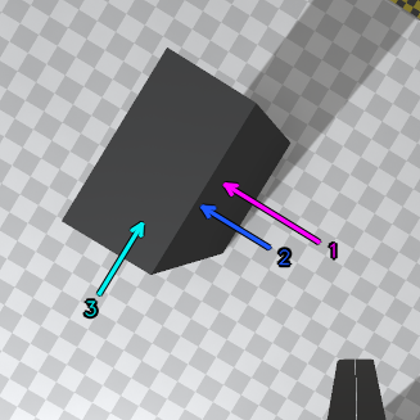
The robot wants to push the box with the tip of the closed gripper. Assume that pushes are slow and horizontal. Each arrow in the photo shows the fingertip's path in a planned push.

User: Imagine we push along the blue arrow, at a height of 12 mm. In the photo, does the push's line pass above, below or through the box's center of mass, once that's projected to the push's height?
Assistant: Below it

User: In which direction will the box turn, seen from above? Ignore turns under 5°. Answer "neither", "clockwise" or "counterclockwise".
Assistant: clockwise
